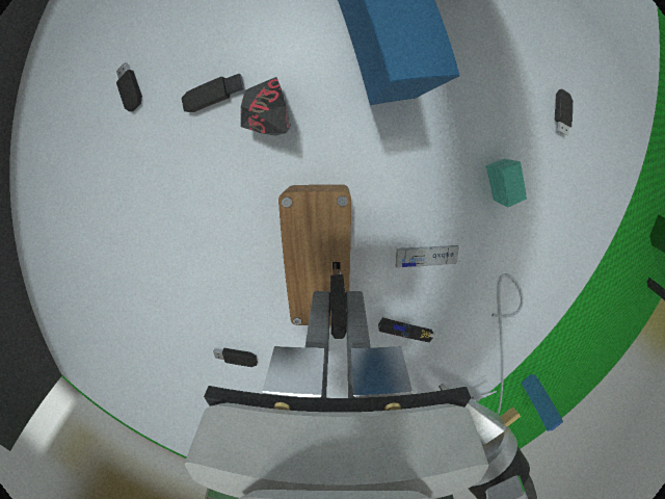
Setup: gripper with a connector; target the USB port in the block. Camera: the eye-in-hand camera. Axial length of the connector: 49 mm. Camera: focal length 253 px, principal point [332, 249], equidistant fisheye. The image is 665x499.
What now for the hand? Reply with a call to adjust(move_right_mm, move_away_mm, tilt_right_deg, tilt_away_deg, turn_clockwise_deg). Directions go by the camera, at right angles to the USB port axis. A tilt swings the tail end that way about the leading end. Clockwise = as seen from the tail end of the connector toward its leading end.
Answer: adjust(0.0, -0.2, -2, 0, 0)
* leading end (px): [336, 277]
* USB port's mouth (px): [336, 270]
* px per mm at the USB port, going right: 1.5
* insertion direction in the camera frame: [0.02, -0.40, 0.91]
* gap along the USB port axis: 9 mm
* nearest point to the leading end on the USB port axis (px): [336, 277]
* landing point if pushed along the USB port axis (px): [336, 270]
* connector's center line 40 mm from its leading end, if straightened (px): [335, 317]
